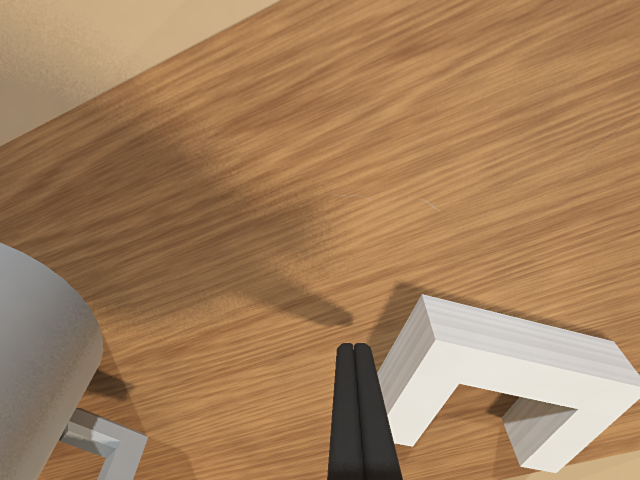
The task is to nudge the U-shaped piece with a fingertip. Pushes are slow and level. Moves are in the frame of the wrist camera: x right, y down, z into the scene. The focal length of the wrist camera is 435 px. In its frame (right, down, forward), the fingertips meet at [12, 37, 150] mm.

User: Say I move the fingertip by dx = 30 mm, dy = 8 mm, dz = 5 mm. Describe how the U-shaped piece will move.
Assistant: It slides along with almost no turn.

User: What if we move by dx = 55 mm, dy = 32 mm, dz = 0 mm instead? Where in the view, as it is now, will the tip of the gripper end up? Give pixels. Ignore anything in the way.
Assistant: [513, 441]
